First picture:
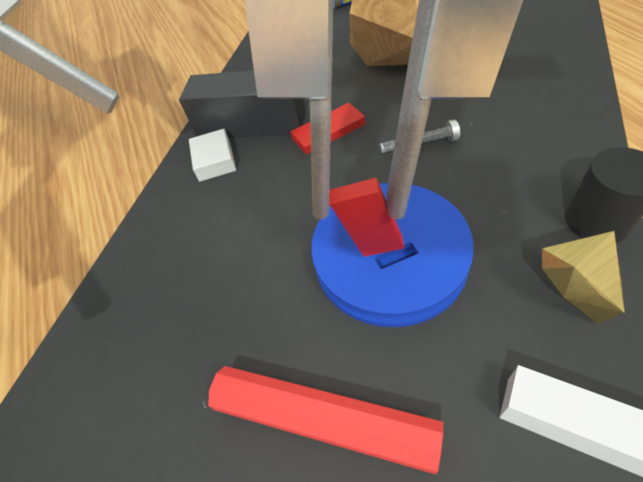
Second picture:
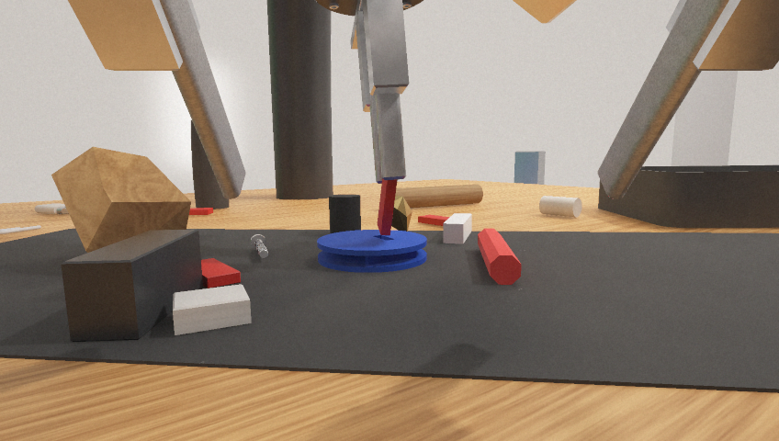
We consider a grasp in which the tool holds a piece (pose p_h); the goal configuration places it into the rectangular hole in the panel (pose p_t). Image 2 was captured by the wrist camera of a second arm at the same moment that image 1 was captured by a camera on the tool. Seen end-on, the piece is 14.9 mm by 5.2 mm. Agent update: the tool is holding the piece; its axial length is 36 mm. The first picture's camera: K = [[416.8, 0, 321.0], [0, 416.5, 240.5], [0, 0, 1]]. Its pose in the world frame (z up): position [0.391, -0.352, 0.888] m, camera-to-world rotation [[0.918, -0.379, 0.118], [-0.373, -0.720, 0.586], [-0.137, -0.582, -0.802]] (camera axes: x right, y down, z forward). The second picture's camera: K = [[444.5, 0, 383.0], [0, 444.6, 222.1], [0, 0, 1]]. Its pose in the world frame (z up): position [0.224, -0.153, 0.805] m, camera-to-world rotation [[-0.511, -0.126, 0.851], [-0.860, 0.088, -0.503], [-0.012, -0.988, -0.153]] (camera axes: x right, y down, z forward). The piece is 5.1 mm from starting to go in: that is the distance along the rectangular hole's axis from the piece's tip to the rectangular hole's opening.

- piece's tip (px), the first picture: [383, 246]
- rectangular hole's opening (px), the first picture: [396, 255]
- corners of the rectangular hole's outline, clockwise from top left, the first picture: [373, 257], [411, 241], [419, 253], [381, 269]
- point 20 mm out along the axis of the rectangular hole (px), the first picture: [396, 221]
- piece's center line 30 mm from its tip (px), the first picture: [358, 201]
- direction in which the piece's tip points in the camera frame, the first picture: [0.37, 0.47, 0.80]
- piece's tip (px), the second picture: [383, 230]
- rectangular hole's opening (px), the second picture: [383, 237]
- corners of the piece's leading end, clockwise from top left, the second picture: [376, 224], [386, 225], [390, 235], [380, 235]
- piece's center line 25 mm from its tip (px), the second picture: [388, 186]
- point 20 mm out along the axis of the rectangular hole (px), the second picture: [383, 201]
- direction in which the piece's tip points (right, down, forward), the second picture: [-0.11, 0.92, 0.37]
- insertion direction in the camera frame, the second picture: [0.01, 0.99, 0.15]
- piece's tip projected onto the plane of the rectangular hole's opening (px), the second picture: [383, 239]
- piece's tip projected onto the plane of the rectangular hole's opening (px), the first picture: [383, 254]
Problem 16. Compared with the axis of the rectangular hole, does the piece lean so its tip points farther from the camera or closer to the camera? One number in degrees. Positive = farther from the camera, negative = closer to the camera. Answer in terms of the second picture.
13
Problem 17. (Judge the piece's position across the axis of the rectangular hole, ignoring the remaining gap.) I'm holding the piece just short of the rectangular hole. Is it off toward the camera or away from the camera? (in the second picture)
It's off toward the camera.
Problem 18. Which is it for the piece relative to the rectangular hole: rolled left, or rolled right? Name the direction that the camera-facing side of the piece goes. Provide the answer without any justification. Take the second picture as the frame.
left
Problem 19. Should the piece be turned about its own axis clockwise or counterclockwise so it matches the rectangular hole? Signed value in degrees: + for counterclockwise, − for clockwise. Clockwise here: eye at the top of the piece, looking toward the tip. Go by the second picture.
22
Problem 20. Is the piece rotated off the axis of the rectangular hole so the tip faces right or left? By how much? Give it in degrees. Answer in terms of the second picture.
left, 7°
